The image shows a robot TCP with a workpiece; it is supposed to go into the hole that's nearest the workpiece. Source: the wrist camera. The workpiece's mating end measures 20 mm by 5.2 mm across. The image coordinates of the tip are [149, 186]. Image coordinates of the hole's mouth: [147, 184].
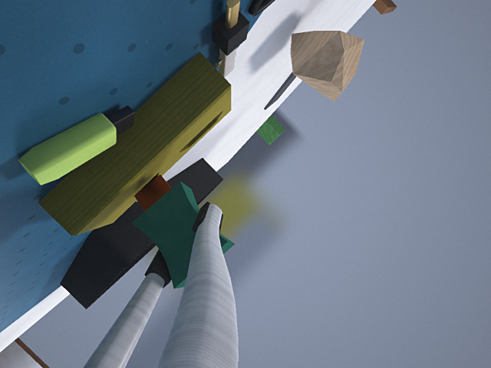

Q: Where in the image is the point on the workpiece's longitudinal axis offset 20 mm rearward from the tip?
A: [167, 210]
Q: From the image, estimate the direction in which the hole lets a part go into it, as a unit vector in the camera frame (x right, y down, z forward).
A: [-0.69, -0.72, -0.04]
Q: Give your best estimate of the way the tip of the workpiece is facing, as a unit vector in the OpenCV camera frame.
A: [-0.63, -0.70, 0.34]
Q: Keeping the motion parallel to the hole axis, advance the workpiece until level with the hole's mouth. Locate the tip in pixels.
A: [145, 182]
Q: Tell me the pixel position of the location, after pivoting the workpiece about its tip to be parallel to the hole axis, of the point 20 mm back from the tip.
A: [172, 210]
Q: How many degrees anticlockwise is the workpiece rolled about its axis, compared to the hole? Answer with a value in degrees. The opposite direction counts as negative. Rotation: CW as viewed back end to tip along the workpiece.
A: -1.4
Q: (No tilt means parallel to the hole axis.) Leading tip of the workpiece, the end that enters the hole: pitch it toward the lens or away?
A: Toward the lens
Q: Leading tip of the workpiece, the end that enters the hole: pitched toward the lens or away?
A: Away
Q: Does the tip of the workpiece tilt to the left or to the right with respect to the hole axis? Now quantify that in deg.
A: right, 7.3 degrees
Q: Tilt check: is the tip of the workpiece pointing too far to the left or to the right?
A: right
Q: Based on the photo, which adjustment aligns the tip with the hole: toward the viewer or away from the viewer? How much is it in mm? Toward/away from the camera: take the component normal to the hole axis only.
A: Can't tell exactly from this view: somewhere between 5.0 mm away and 18.0 mm away. I'd look again from closer, or from another side.
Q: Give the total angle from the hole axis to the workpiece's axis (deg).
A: 22.2 degrees
